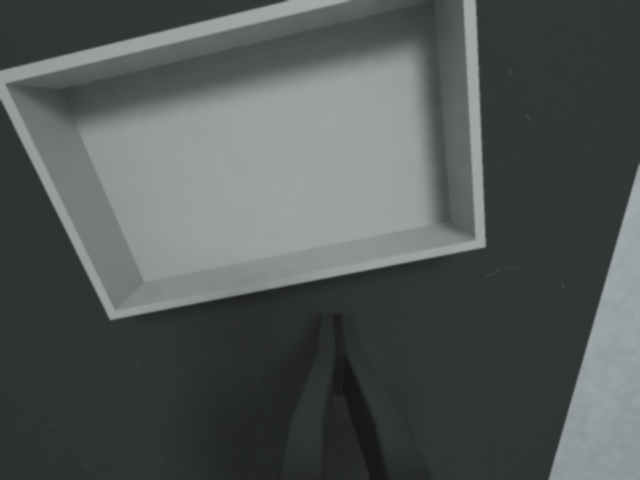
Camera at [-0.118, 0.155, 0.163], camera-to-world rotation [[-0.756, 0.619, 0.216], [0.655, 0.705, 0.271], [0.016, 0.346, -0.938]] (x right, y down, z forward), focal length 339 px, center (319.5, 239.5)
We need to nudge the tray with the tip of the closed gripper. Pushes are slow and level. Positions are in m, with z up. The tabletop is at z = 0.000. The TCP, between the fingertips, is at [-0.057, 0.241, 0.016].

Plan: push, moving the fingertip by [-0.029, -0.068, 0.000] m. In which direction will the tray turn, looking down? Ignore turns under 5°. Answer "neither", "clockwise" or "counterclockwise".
neither
